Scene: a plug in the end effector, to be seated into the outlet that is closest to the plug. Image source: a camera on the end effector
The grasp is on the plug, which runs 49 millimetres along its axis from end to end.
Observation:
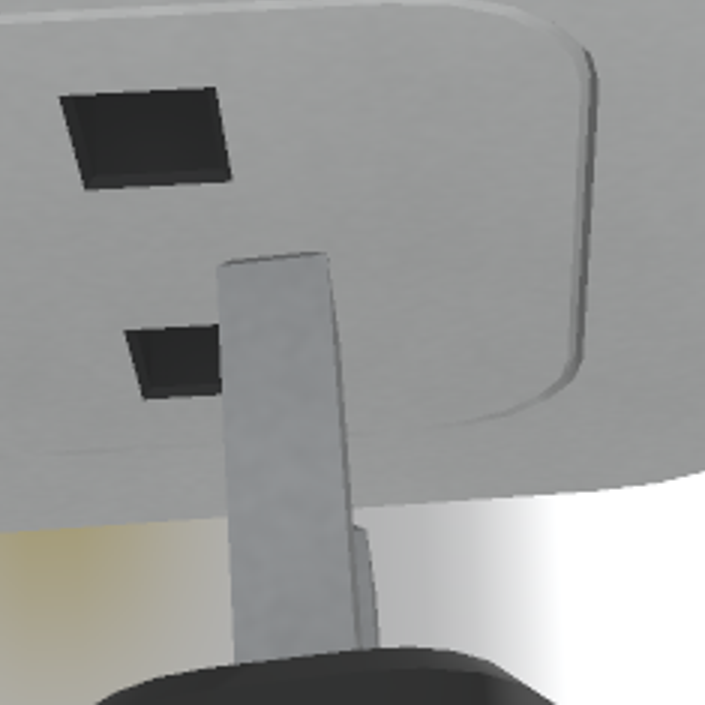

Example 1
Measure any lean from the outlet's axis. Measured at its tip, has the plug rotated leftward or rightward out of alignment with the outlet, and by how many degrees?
Leftward, 2°
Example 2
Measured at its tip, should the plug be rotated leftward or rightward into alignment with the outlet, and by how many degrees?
Rightward, 2°
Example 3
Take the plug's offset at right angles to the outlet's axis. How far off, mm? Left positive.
-5 mm
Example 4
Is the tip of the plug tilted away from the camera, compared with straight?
Yes
